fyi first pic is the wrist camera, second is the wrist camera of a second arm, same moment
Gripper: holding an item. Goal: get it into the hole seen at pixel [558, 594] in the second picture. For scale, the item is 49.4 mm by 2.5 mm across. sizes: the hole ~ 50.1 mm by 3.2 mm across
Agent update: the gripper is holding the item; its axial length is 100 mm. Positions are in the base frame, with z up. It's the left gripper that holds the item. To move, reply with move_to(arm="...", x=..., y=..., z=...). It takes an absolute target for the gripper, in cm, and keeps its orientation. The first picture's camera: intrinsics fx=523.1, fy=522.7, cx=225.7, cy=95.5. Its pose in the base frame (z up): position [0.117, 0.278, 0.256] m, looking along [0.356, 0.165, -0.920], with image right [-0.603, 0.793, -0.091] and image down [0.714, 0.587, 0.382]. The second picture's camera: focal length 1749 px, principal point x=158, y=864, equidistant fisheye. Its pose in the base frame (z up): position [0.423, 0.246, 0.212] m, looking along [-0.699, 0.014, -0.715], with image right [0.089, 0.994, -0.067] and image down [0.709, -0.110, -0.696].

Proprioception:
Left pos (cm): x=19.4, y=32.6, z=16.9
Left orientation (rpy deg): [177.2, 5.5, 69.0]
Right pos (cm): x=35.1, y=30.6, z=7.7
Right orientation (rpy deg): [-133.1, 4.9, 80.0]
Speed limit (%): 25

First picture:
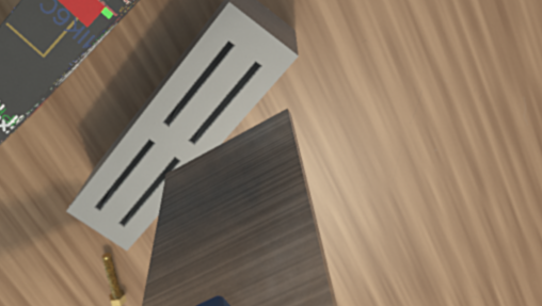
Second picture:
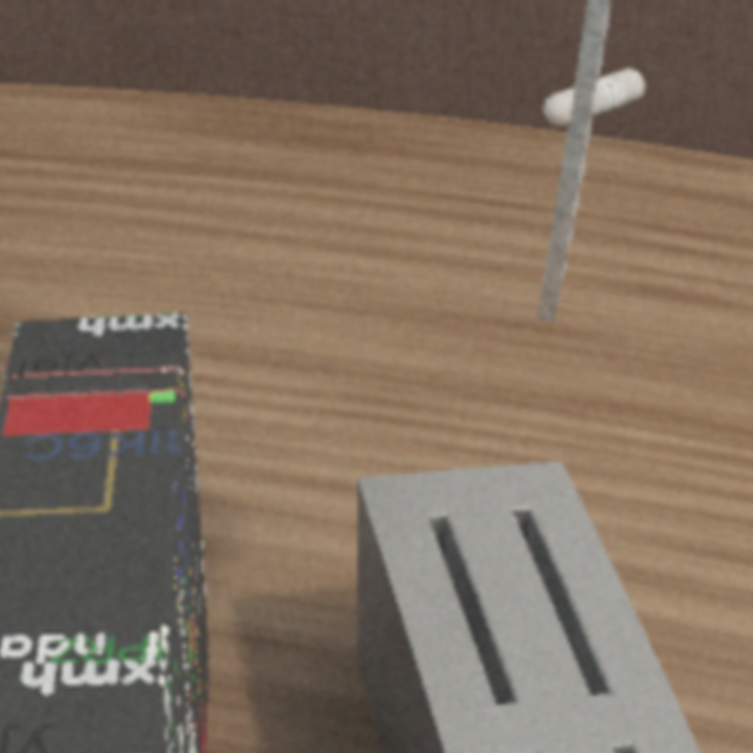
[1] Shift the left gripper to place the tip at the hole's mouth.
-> move_to(arm="left", x=20.5, y=32.7, z=11.3)
